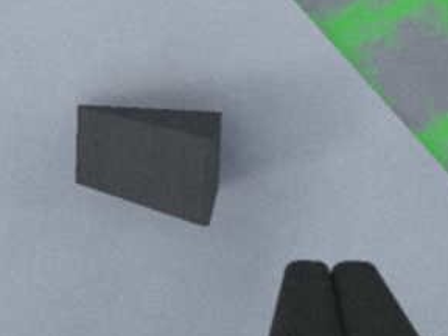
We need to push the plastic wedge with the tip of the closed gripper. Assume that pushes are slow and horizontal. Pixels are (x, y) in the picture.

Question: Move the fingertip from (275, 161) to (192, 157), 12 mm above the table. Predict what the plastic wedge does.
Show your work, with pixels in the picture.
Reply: In the picture, it goes mostly left.
The center of mass is at (163, 157).
The push's line passes through the center of mass.
Pushing left, through the center of mass, slides it with almost no turn.
Answer: It slides along with almost no turn.
